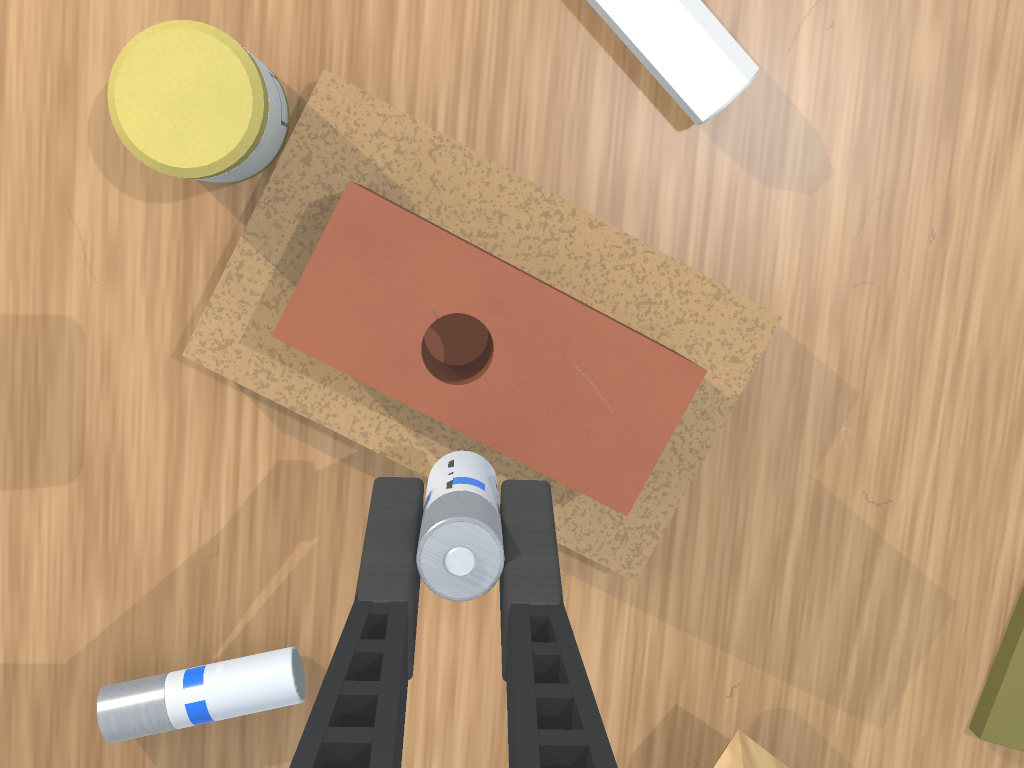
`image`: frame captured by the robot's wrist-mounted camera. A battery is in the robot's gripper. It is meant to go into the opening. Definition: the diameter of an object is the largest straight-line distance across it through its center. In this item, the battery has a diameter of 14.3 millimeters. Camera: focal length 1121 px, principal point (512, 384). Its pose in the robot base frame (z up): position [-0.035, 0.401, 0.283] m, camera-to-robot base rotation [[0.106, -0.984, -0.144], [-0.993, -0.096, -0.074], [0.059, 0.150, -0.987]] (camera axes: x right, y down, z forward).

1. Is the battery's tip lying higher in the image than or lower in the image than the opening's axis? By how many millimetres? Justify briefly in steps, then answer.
Tip at (462, 484), opening at (457, 349)
Gap along the axis ≈ 6.6 mm
Pushed straight in, it lands at (462, 476)
Its miss has a component of 127.4 px toward the bottom of the picture
Scale that way ≈ 4.68 px/mm
Offset = 127.4 / 4.68 = 27.2 mm
So: 27.2 mm lower
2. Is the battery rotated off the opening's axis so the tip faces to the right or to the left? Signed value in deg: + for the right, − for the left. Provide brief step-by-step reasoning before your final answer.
Tip at (462, 484)
50 mm back along its center line: (460, 560)
If it were straight, that would be at (467, 557)
The difference has a component of 6.9 px to the left
At about 6.17 px/mm, that's 6.9 / 6.17 = 1.1 mm
Its rear end leans asin(1.1 / 50) = 1° that way, so its tip points to the right
So: +1
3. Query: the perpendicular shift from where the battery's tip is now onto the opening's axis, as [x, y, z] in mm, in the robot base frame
[27.0, 3.6, 0.0]
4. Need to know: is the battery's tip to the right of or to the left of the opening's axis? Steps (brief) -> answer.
Tip at (462, 484), opening at (457, 349)
Gap along the axis ≈ 6.6 mm
Pushed straight in, it lands at (462, 476)
Its miss has a component of 3.6 px to the right
Scale that way ≈ 4.76 px/mm
Offset = 3.6 / 4.76 = 0.8 mm
So: right
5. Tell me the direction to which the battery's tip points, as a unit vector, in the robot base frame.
[0.01, -0.02, -1.00]
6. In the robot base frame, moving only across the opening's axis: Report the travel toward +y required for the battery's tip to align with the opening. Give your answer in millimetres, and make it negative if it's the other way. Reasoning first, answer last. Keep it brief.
Move to the right ≈ -0.8 mm, along [0.11, -0.99, 0.00]
Move toward the bottom of the picture ≈ -27.2 mm, along [-0.99, -0.11, 0.00]
y: -0.8 × -0.99 + -27.2 × -0.11 = 3.8 mm
So: +3.8
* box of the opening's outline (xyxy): [421, 313, 493, 385]
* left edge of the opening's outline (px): (421, 349)
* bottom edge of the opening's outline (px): (457, 385)
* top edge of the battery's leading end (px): (462, 450)
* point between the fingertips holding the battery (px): (461, 514)
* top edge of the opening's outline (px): (457, 313)
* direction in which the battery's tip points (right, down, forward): [-0.04, -0.16, 0.99]
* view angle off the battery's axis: 14°
